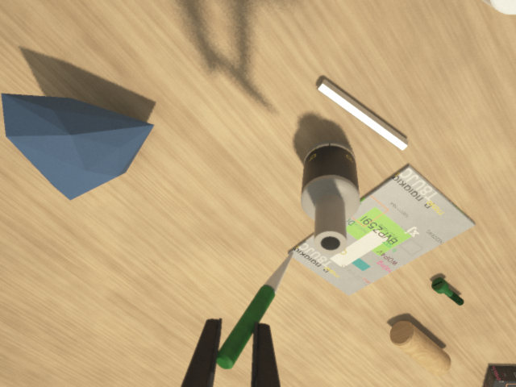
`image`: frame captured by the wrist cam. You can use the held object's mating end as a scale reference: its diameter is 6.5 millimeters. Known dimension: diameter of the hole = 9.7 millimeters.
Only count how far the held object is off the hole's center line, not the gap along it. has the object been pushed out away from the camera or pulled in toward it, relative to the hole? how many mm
pulled in toward the camera, 3 mm

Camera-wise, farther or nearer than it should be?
Nearer

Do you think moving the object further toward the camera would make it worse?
Yes

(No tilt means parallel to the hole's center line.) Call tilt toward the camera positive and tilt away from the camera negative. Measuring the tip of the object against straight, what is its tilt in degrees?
-10°

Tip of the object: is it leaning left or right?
Right.

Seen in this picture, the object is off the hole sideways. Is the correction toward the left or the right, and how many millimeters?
Toward the right, 18 mm
